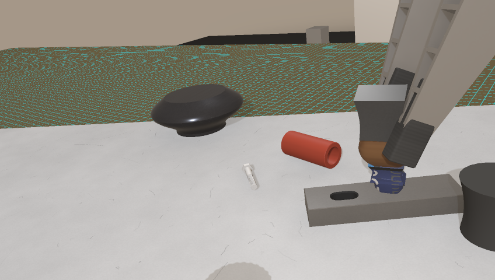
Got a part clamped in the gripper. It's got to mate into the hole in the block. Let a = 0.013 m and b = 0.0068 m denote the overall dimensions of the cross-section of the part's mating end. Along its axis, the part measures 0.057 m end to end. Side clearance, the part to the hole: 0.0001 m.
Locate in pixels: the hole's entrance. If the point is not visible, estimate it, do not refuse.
(344, 195)

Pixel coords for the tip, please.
(389, 188)

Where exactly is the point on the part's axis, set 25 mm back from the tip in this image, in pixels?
(385, 151)

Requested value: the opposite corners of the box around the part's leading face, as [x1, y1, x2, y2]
[377, 184, 400, 193]

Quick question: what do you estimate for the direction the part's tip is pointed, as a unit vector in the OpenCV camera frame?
[0.28, 0.73, 0.62]

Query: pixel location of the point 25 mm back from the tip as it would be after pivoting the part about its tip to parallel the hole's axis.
(389, 141)

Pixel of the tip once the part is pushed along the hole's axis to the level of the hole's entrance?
(388, 199)

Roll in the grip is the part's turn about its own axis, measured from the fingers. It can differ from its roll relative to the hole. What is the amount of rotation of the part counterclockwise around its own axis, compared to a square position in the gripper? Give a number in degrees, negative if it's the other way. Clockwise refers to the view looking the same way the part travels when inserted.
-30

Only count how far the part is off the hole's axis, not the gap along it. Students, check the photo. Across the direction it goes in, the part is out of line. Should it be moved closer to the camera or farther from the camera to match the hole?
Farther

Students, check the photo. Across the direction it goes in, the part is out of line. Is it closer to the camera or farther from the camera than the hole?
Closer

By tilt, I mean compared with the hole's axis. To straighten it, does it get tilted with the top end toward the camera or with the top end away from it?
Top away

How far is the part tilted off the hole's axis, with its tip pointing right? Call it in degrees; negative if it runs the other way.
4

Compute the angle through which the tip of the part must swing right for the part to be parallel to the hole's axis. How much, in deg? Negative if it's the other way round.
-4

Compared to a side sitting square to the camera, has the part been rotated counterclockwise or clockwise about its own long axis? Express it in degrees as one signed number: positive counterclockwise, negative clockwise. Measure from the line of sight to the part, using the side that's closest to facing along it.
-11

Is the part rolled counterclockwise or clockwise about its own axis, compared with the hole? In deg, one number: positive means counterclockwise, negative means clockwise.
-24

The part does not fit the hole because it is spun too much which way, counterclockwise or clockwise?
clockwise
